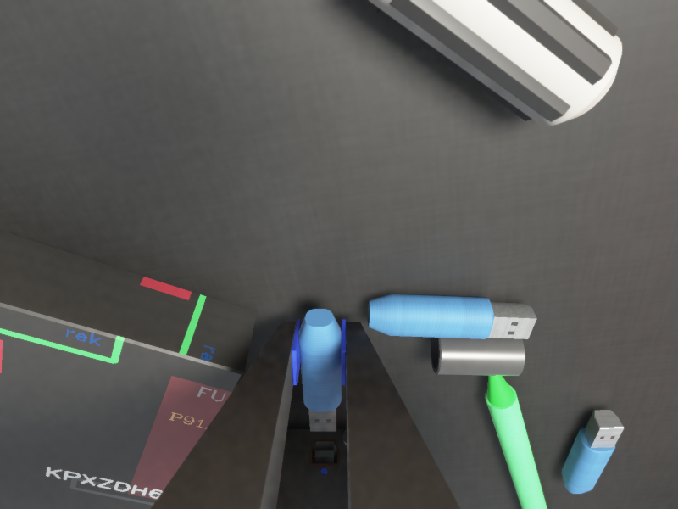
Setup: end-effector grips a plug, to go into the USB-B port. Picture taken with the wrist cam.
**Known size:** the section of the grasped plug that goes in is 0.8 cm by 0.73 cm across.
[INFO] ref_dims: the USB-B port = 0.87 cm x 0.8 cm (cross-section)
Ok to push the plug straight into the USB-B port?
Yes. It's lined up and straight, so guide it straight in.
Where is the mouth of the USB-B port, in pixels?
(324, 452)
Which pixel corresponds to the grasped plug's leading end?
(323, 421)
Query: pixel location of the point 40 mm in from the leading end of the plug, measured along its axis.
(319, 331)
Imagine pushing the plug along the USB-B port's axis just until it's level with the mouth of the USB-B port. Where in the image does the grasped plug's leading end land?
(324, 452)
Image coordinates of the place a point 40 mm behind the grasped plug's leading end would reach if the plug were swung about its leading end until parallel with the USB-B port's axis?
(320, 332)
